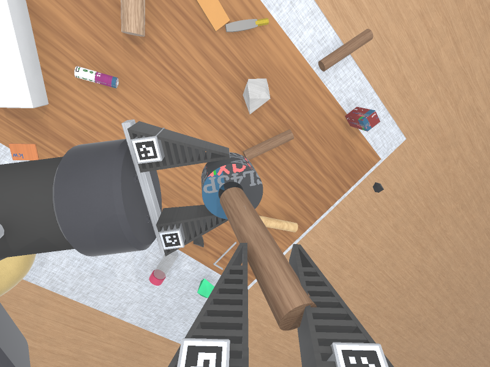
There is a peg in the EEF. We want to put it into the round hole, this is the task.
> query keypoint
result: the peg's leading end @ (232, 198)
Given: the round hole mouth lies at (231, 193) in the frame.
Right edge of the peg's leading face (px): (244, 193)
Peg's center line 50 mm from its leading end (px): (262, 252)
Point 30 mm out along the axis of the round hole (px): (237, 215)
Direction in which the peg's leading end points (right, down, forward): [-0.34, -0.52, 0.79]
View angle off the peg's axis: 40°
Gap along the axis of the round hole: 7.5 mm
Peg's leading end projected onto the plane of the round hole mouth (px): (230, 193)
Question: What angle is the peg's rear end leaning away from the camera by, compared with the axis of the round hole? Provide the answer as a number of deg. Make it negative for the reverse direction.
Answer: 12
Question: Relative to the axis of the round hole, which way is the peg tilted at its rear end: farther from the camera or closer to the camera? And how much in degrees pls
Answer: Farther, 12°
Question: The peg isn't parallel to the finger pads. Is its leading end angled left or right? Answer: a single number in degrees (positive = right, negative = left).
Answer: -21
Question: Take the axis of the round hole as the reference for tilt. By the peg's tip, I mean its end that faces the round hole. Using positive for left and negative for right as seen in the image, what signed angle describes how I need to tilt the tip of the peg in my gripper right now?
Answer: -9°
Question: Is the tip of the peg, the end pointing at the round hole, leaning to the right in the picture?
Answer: No
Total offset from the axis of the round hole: 0.1 mm
